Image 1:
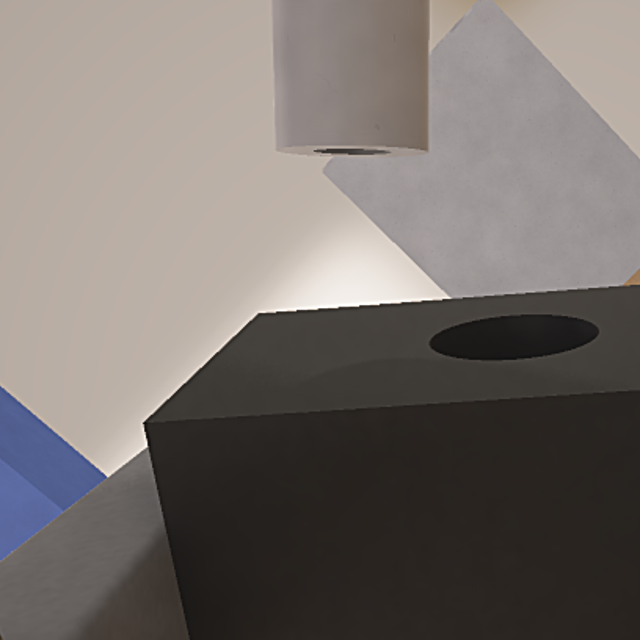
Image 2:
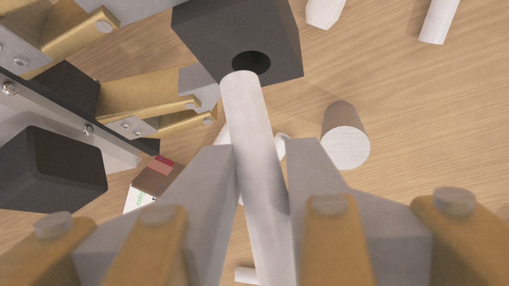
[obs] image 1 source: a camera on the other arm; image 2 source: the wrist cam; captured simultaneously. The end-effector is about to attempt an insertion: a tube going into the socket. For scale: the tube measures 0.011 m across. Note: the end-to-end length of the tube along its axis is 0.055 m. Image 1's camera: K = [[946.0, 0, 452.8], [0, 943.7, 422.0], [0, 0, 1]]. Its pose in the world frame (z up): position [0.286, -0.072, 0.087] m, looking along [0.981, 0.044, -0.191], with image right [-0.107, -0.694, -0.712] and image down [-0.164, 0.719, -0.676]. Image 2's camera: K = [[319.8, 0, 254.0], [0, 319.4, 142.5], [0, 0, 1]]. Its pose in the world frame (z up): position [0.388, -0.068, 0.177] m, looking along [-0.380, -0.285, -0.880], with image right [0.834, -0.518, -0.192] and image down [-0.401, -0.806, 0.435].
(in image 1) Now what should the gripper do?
Swing the tube's tail end 6° to the left and 8° nearer to the camera, pivoting on its tip. Shift the tube 11 mm to the right and 1 mm nearer to the camera. Then slide it straight in.
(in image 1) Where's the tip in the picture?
(352, 151)
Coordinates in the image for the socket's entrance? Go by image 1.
(513, 335)
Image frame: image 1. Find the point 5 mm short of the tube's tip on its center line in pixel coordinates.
(351, 78)
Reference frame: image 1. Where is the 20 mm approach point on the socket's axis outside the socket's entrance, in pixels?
(493, 56)
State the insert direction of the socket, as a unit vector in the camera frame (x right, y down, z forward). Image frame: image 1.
[0.09, 0.94, 0.34]
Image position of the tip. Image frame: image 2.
(239, 82)
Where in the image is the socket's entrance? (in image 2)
(251, 64)
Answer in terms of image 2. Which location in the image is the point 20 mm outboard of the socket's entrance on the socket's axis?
(253, 117)
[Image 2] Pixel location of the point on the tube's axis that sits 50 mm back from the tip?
(282, 271)
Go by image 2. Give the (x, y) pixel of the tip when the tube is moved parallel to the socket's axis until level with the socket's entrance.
(238, 42)
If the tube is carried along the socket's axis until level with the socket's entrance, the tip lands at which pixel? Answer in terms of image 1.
(376, 345)
